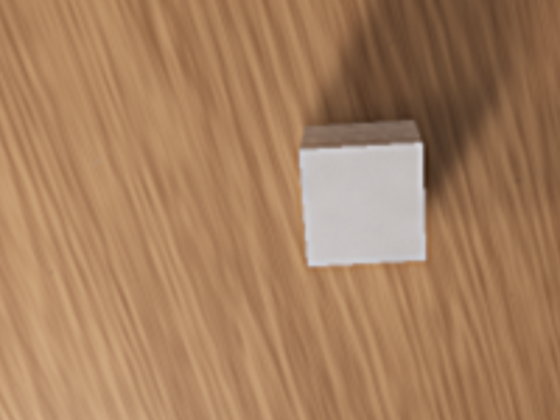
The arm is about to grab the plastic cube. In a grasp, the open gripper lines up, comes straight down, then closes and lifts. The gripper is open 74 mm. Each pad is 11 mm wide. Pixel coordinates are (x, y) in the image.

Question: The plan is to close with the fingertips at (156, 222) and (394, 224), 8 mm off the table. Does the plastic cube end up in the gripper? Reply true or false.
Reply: false
